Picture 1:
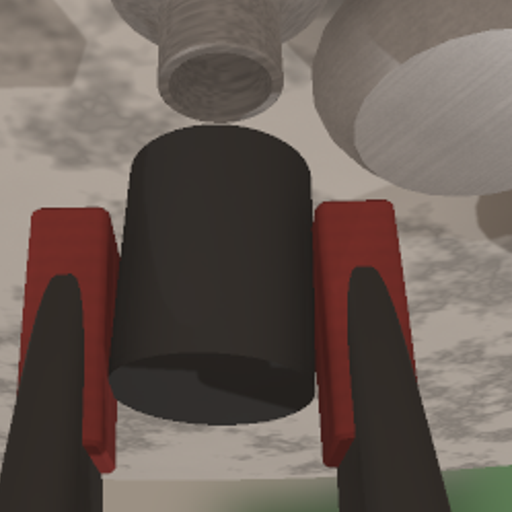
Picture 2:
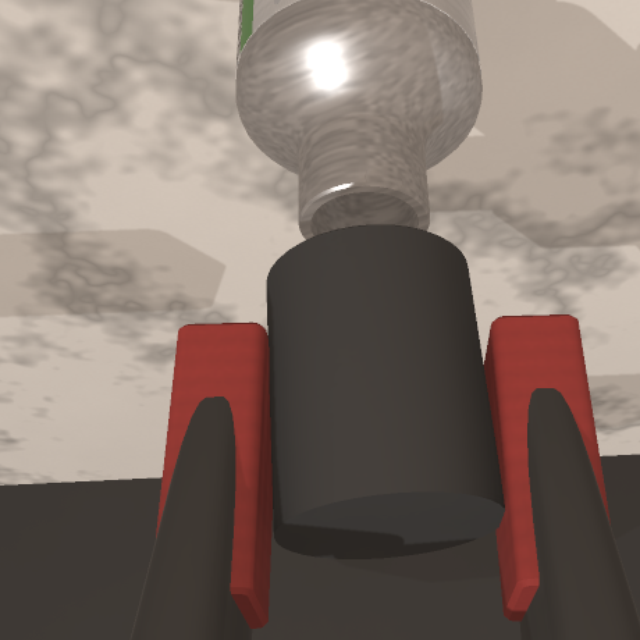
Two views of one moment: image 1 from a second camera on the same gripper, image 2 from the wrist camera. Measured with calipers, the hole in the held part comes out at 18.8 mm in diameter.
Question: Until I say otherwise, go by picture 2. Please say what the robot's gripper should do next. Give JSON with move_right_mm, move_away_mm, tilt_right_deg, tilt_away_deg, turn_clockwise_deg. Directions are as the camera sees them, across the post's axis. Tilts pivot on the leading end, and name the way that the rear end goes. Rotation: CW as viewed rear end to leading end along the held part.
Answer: {"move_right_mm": -0.1, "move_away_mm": 5.0, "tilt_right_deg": -3, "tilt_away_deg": -2, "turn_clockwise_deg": 0}
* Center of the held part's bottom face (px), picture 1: [220, 179]
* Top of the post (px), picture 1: [220, 86]
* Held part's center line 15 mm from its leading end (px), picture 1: [215, 281]
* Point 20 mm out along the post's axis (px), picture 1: [221, 217]
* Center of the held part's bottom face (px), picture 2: [367, 279]
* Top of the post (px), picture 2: [364, 225]
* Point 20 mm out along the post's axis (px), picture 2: [370, 365]
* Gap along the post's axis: 11.4 mm
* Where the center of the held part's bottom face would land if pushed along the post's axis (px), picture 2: [364, 201]
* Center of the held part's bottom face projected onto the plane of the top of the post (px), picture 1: [219, 109]
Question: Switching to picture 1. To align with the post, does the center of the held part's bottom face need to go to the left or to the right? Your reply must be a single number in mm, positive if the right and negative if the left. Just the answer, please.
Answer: +0.1
